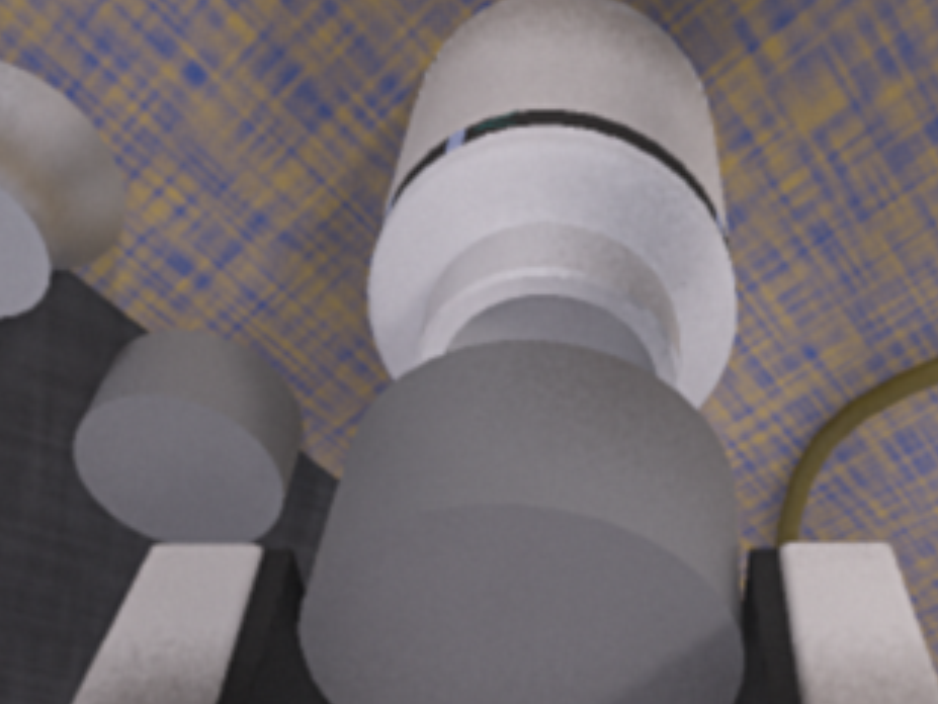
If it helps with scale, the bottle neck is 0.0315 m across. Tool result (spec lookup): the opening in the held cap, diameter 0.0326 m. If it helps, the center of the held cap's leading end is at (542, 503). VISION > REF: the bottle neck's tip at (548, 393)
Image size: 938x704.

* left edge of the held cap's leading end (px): (349, 484)
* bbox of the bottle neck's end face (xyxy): [419, 276, 677, 491]
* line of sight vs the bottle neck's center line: 36°
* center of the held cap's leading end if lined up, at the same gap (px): (537, 579)
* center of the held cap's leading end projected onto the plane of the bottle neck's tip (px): (554, 318)
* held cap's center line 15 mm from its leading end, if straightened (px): (534, 625)
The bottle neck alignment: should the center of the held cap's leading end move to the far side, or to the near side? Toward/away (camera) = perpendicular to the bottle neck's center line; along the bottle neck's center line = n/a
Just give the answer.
far side
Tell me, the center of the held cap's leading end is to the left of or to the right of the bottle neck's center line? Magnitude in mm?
0.0 mm
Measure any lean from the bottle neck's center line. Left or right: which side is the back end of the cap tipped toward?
Left
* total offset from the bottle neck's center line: 10.0 mm
